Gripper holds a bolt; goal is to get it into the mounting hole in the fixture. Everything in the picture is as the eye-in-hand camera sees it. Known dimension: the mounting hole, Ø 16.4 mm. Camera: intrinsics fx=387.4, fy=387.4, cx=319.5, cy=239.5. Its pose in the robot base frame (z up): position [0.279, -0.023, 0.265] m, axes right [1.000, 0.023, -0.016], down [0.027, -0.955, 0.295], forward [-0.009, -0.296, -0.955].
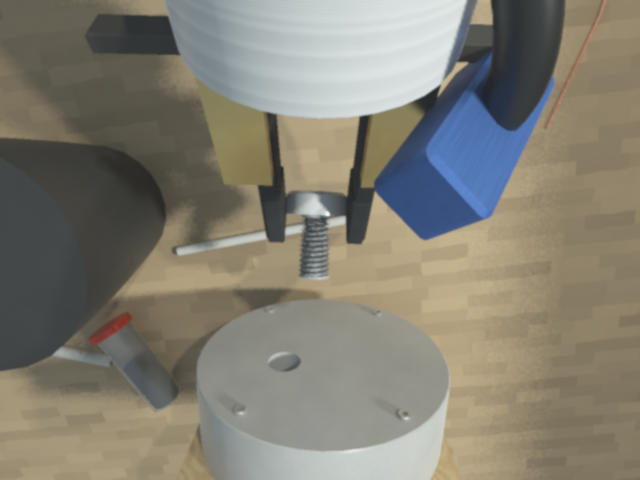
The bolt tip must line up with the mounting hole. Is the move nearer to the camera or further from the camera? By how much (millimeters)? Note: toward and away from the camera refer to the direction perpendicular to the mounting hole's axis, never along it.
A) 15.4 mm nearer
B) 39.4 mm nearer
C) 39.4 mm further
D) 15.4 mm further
A
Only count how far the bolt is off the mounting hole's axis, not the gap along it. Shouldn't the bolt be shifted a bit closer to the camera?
Yes
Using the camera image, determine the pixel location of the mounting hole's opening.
(284, 361)
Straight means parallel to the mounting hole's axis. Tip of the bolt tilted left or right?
Left
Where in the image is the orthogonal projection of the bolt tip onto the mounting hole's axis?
(284, 289)
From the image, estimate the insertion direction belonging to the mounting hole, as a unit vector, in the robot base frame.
[0.00, -1.00, 0.00]
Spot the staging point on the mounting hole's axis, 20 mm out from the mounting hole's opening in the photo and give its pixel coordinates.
(284, 325)
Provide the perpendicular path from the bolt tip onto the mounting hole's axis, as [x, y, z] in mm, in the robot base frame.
[-13.3, 0.0, 16.3]
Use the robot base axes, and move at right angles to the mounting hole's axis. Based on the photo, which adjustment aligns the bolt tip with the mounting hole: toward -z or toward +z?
+z
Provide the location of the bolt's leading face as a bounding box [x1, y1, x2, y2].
[299, 274, 327, 279]
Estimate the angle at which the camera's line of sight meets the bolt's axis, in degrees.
80°
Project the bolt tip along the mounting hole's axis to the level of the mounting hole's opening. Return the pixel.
(312, 344)
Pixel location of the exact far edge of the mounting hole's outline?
(285, 352)
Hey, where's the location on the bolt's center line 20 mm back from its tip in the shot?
(315, 237)
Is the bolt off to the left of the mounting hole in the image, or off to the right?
It's off to the right.
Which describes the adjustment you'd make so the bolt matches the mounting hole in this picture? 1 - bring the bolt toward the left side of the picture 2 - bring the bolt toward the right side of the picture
1
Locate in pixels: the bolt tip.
(313, 276)
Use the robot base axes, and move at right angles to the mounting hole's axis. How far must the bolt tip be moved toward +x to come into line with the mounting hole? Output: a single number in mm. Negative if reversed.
-13.3
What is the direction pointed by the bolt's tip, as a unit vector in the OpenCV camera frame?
[-0.04, 1.00, 0.07]
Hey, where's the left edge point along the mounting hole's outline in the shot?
(267, 361)
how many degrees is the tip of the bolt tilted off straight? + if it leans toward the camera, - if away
+13°
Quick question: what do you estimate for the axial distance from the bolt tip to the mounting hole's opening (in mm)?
39.1 mm
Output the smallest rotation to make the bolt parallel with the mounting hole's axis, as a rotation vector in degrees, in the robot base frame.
[13, 0, 1]
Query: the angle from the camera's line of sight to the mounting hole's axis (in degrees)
55°
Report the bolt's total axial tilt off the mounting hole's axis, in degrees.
13°
